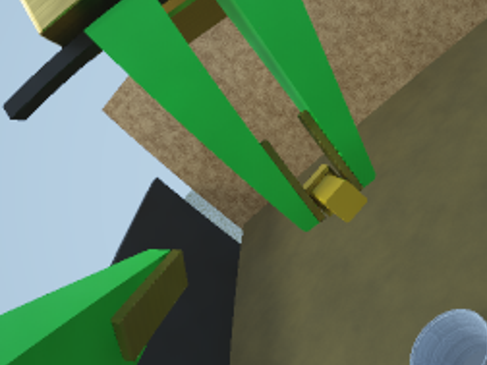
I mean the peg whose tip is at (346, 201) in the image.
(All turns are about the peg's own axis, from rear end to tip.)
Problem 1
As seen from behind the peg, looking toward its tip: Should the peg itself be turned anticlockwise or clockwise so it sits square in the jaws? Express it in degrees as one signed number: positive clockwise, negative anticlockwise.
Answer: -11
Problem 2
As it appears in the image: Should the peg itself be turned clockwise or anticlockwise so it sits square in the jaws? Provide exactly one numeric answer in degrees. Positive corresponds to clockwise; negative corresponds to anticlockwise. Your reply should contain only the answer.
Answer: +11
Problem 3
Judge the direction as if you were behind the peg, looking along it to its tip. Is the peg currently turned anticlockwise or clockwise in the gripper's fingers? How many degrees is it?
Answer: clockwise, 11°
